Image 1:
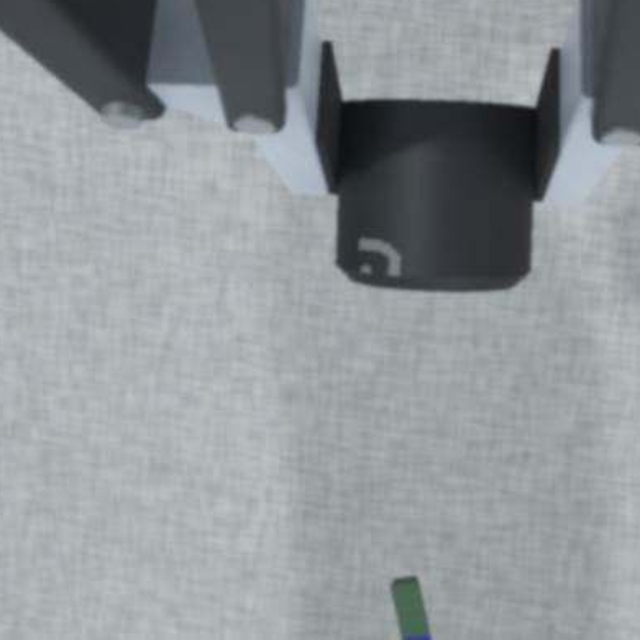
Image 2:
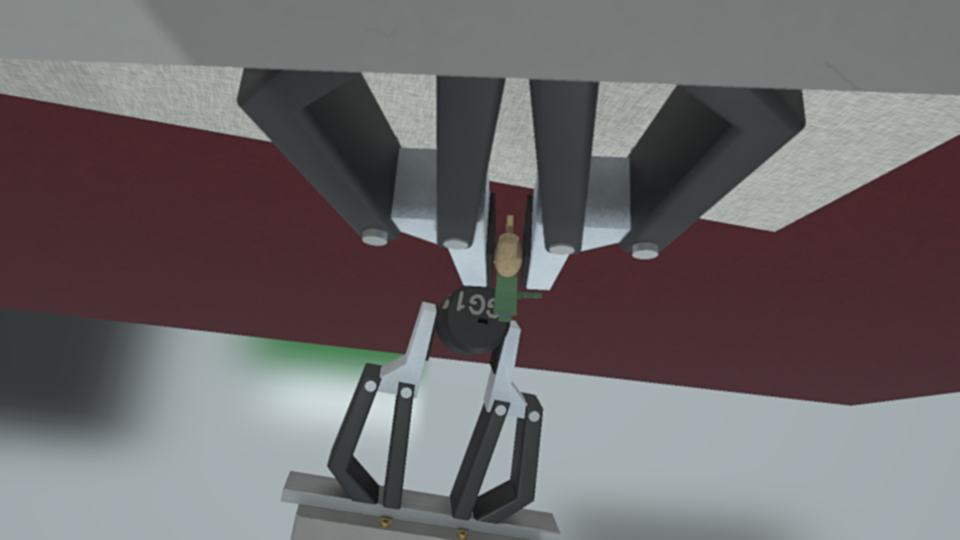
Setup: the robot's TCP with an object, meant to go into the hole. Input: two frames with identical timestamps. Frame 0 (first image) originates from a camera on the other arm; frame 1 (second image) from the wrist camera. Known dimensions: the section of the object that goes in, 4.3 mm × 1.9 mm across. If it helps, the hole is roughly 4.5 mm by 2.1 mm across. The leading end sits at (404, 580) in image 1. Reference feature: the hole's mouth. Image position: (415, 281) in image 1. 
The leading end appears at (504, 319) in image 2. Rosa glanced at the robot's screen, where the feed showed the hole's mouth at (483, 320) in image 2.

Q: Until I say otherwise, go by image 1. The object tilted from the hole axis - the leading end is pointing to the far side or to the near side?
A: near side

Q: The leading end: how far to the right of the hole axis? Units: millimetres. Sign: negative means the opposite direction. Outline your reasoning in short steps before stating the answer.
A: Leading end at (404, 580), hole at (415, 281)
Gap along the axis ≈ 42.5 mm
Pushed straight in, it lands at (415, 284)
Its miss has a component of 0.2 px right
Scale that way ≈ 6.99 px/mm
Offset = 0.2 / 6.99 = 0.0 mm
Final answer: 0.0

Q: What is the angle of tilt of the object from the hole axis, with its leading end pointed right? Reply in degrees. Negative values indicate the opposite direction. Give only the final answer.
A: -13

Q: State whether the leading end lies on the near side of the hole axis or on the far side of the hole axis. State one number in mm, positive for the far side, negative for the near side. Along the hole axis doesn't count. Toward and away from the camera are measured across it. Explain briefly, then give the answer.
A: Leading end at (404, 580), hole at (415, 281)
Gap along the axis ≈ 42.5 mm
Pushed straight in, it lands at (415, 284)
Its miss has a component of 2.2 px to the near side
Scale that way ≈ 0.8 px/mm
Offset = 2.2 / 0.8 = 2.8 mm
Final answer: -2.8
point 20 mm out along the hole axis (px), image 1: (410, 419)
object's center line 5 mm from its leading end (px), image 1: (411, 611)
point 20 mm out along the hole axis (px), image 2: (493, 316)
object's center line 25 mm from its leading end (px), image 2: (505, 297)
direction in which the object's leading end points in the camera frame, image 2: [0.02, 0.33, 0.95]
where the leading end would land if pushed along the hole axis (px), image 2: (481, 327)

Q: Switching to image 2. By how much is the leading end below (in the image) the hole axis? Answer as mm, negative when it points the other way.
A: 2.7
